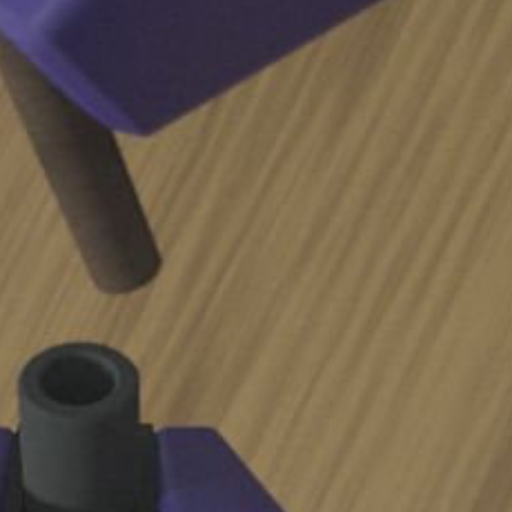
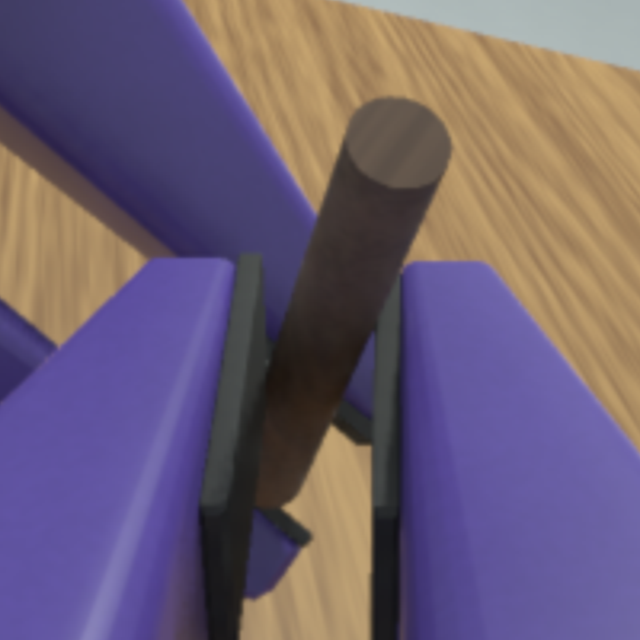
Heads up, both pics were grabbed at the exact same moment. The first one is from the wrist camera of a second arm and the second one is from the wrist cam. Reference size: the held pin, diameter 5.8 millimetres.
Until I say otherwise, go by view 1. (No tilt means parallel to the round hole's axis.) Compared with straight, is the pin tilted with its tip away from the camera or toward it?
It's tilted with its tip away from the camera.

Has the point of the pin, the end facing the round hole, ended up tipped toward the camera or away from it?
Away from it

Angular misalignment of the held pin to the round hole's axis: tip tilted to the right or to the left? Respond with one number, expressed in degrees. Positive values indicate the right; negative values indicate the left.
18

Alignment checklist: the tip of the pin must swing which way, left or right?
left

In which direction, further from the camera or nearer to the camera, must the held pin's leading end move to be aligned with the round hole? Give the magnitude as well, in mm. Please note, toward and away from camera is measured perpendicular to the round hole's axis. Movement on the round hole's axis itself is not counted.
nearer, 2.9 mm

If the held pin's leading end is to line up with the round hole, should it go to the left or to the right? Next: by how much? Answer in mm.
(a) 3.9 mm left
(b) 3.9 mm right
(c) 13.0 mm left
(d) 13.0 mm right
a

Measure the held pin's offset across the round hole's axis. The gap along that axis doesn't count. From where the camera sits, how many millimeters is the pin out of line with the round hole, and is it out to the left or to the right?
3.9 mm, to the right
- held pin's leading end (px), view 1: (127, 269)
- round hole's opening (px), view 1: (78, 377)
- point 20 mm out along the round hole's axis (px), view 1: (73, 158)
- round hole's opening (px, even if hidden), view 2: (269, 417)
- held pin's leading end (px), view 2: (269, 472)
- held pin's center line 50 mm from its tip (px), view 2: (397, 146)
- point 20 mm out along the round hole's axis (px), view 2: (270, 397)
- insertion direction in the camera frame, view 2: [-0.08, 0.36, 0.93]
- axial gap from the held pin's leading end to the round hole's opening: 8.5 mm
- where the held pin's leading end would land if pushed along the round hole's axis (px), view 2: (269, 476)
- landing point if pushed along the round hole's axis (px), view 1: (126, 353)

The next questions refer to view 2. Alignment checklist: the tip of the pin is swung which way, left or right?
left

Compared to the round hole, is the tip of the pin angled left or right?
Left.

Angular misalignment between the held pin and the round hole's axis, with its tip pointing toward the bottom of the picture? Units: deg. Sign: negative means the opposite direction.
17

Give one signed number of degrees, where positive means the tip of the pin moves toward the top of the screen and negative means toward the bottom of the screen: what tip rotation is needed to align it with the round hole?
17
